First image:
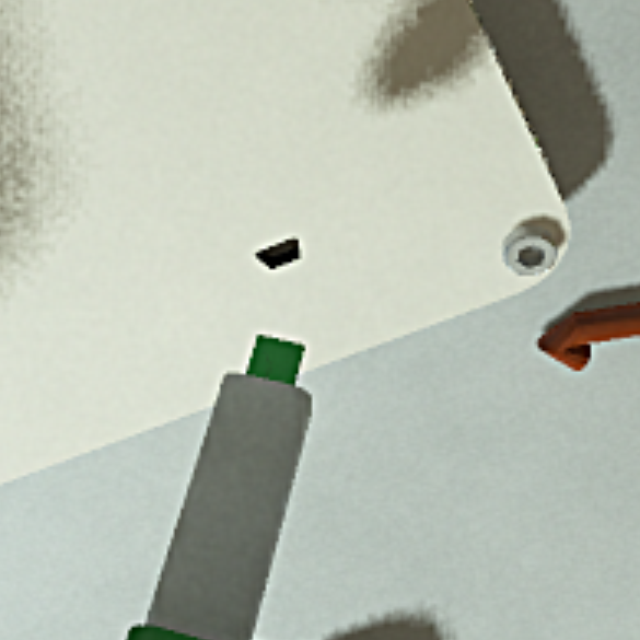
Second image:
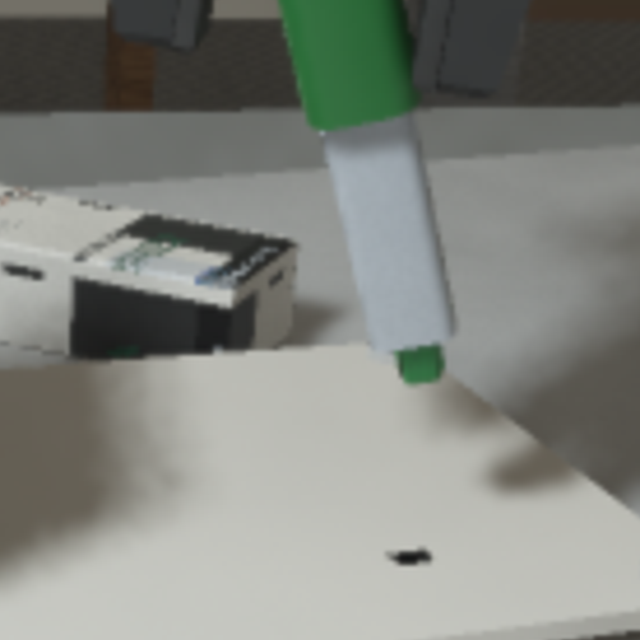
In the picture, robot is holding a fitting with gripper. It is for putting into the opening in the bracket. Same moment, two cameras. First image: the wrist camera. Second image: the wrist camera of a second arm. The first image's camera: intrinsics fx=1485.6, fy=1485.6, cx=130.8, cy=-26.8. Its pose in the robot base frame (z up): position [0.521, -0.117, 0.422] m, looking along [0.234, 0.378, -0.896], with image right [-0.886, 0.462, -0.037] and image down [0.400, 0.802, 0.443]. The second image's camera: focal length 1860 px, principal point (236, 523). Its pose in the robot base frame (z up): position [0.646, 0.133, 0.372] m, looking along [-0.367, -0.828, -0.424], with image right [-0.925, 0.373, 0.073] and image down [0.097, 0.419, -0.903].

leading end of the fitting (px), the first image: (281, 346)
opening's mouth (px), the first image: (280, 254)
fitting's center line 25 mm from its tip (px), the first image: (212, 583)
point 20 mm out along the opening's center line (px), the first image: (291, 377)
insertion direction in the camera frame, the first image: [0.04, -0.44, 0.90]
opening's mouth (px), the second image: (411, 557)
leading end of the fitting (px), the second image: (422, 376)
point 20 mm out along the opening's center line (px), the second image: (434, 379)
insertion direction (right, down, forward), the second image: [-0.07, 0.90, 0.42]
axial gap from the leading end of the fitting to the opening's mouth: 19.0 mm
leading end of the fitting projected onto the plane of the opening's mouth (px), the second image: (402, 544)
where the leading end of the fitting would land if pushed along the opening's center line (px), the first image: (272, 231)
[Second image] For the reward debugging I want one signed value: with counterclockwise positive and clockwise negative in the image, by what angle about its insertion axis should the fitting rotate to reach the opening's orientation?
25°
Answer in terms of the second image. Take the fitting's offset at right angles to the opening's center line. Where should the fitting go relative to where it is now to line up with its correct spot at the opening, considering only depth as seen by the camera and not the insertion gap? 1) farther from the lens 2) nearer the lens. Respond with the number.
2
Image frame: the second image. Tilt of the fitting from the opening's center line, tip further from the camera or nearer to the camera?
further
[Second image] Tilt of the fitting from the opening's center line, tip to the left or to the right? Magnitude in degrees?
right, 15°
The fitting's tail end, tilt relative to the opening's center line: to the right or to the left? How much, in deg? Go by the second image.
left, 15°
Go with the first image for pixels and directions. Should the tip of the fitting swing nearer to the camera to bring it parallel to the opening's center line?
no
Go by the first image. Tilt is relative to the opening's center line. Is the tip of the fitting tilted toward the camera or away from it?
toward
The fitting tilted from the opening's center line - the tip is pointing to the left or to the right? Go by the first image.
right
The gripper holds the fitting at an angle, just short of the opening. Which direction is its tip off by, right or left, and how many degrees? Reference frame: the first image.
Right, 18 degrees
